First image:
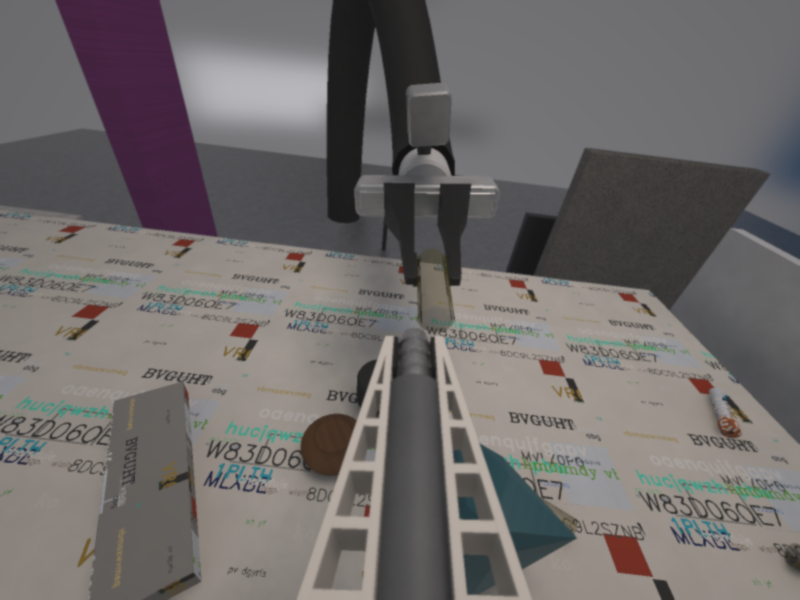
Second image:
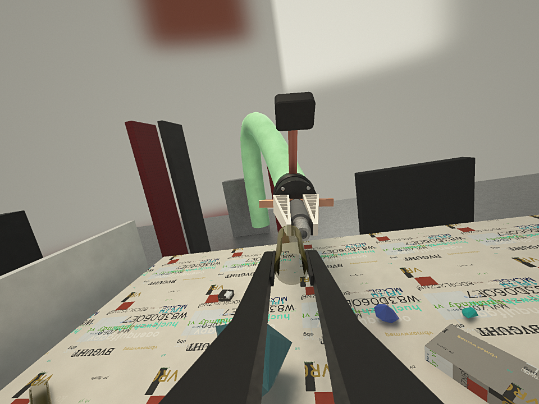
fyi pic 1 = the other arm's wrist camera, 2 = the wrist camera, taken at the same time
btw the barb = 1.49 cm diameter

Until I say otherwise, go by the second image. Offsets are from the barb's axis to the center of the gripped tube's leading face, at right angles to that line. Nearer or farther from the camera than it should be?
nearer

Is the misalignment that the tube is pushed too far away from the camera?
No

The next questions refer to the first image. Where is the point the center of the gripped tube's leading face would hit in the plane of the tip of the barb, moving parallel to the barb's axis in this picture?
[437, 333]

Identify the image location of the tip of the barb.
[414, 336]

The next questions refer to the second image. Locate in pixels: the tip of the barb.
[302, 234]

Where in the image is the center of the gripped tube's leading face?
[289, 236]

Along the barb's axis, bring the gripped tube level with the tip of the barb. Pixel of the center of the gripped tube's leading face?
[289, 232]

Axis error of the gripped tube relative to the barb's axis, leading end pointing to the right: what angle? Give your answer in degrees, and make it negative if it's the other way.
0

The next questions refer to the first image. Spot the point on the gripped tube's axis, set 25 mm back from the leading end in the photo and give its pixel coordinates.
[433, 288]

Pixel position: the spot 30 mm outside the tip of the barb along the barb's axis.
[414, 297]

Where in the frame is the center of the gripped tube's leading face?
[436, 319]

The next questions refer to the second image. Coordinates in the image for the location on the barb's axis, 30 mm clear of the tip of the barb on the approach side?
[306, 249]

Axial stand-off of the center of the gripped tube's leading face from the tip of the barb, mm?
10 mm

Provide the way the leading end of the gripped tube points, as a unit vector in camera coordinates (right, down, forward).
[0.07, -0.18, 0.98]

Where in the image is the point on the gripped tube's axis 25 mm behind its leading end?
[290, 249]

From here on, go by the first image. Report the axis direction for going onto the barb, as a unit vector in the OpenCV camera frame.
[-0.03, 0.62, -0.79]
